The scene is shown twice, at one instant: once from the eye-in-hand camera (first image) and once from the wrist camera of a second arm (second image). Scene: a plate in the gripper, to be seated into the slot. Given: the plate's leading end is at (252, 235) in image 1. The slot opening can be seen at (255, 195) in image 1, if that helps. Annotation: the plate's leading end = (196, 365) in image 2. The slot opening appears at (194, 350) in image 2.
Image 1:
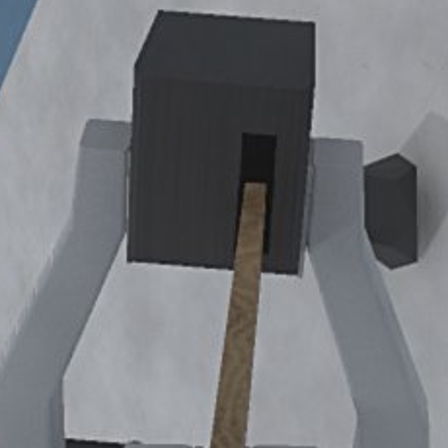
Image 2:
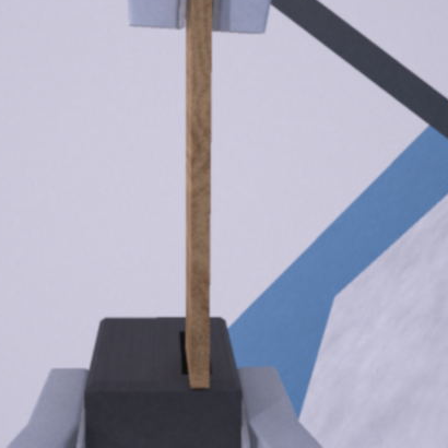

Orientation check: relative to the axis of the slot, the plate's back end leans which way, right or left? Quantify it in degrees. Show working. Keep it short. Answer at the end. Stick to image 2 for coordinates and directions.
Tip at (196, 365)
50 mm back along its center line: (197, 123)
If it were straight, that would be at (197, 123)
The difference has a component of 0.0 px right
At about 5.18 px/mm, that's 0.0 / 5.18 = 0.0 mm
Its back end leans asin(0.0 / 50) = 0° that way
=> 0°
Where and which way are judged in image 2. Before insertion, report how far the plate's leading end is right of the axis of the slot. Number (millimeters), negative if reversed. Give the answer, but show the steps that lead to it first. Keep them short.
Tip at (196, 365), slot at (194, 350)
Gap along the axis ≈ 0.1 mm
Pushed straight in, it lands at (196, 366)
Its miss has a component of 2.1 px right
Scale that way ≈ 4.73 px/mm
Offset = 2.1 / 4.73 = 0.4 mm
=> +0.4
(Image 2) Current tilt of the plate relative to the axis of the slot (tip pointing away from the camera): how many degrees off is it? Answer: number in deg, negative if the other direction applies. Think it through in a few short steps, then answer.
Tip at (196, 365)
50 mm back along its center line: (197, 123)
If it were straight, that would be at (197, 123)
The difference has a component of 0.0 px away from the camera
At about 0.52 px/mm, that's 0.0 / 0.52 = 0.0 mm
Its back end leans asin(0.0 / 50) = 0° that way
=> 0
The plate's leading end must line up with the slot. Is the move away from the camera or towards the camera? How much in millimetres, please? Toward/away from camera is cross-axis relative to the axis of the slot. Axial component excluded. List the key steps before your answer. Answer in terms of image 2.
Image 2: tip at (196, 365), slot at (194, 350)
Image 1: tip at (252, 235), slot at (255, 195)
Let g be the gap along the axis, d the offset away from image 2's camera, and s the offset to the right in image 2
s ≈ 0.4 mm
In image 2 it looks -3.0 mm out along the axis: 0.92 g + 0.4 d = -3.0
In image 1 it looks 7.1 mm out along the axis: 0.4 g - 0.92 d + 0.01 s = 7.1
Solving: g = 0.1 mm, d = -7.7 mm
=> away, 7.7 mm
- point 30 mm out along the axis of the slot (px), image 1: (246, 274)
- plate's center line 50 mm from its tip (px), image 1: (235, 390)
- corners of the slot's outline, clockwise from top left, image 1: (243, 133), (277, 136), (267, 254), (234, 252)
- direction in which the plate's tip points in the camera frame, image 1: [0.06, -0.34, 0.94]
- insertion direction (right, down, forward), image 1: [0.06, -0.34, 0.94]
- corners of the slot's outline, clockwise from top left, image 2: (179, 330), (204, 330), (211, 373), (182, 374)
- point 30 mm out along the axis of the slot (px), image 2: (195, 216)
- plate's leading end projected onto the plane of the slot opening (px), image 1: (253, 235)
